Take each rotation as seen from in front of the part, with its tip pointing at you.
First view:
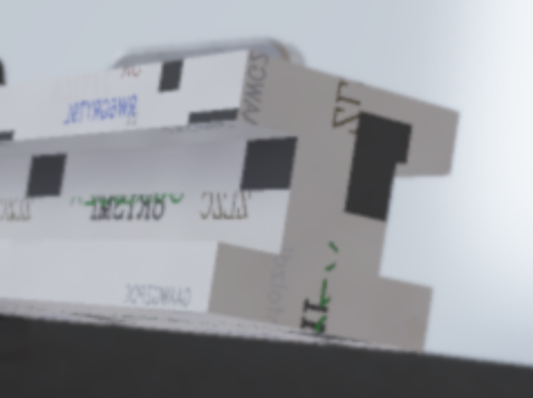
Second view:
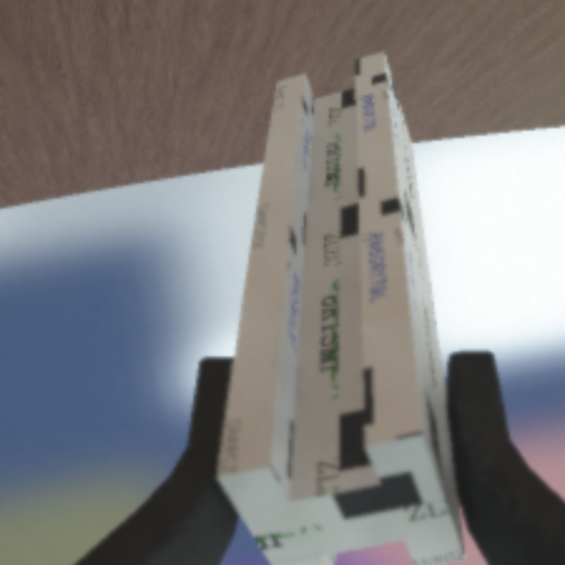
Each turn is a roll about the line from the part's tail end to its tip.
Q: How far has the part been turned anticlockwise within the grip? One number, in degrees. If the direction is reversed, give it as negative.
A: -16
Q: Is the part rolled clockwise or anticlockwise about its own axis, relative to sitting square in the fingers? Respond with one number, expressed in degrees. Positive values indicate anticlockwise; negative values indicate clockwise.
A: -16
